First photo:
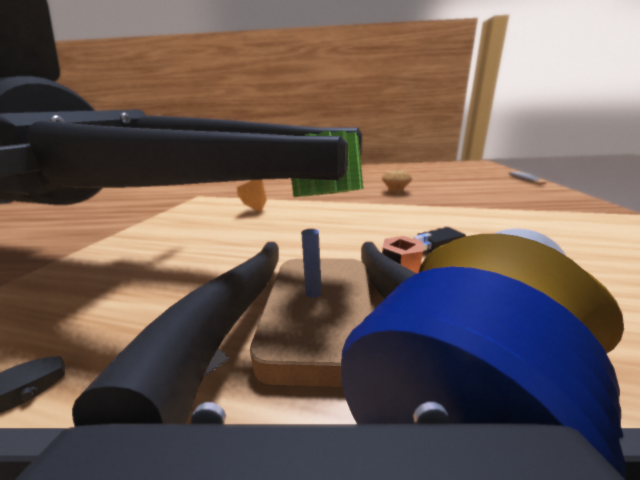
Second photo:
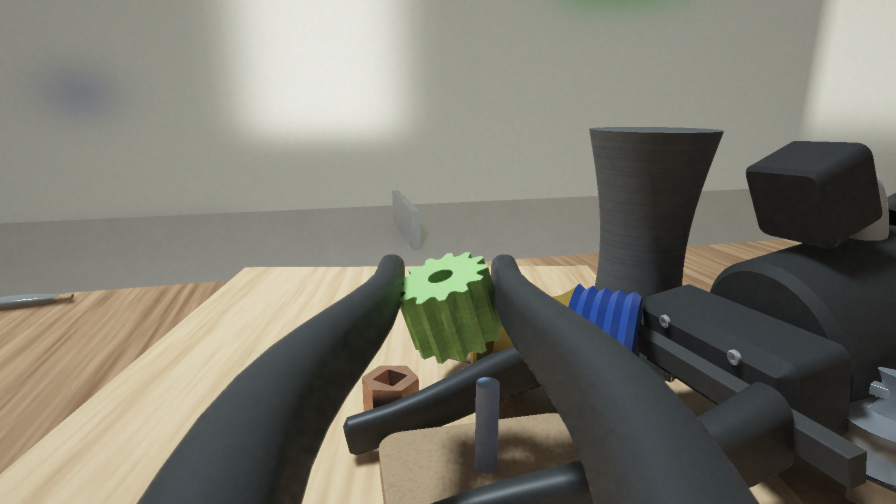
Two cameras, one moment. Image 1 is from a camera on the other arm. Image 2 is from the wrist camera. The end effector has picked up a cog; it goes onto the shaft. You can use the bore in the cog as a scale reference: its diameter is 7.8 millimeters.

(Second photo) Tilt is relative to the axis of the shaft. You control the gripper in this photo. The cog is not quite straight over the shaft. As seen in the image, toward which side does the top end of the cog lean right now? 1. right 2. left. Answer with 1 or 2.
2
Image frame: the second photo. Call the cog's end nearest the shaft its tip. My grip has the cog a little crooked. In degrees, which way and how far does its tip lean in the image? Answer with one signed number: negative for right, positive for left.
-15°
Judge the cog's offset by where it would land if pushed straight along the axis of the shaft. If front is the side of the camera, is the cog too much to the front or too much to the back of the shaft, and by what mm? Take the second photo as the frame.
Too much to the back, 5.3 mm.
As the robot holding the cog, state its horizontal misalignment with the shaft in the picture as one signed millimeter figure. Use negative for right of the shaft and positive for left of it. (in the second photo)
+9.1 mm
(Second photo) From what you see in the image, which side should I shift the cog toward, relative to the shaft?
The right
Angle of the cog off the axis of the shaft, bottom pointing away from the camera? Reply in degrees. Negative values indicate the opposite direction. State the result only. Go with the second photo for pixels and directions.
+10
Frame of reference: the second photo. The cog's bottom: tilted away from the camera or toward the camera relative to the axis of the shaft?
Away
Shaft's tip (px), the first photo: [310, 231]
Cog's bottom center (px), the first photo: [328, 193]
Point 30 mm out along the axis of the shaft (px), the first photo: [305, 156]
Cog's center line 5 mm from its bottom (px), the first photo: [326, 180]
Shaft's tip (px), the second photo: [487, 383]
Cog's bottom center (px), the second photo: [459, 333]
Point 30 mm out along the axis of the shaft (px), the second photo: [489, 291]
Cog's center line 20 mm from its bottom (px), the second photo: [441, 278]
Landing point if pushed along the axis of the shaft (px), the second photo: [458, 373]
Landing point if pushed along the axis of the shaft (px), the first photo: [329, 224]
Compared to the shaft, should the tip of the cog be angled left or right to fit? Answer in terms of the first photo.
Left.
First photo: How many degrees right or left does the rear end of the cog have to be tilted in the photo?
4° right.
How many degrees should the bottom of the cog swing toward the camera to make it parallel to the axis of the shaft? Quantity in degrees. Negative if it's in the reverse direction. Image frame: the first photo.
-18
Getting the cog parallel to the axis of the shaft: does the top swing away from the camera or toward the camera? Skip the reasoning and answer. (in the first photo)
Toward
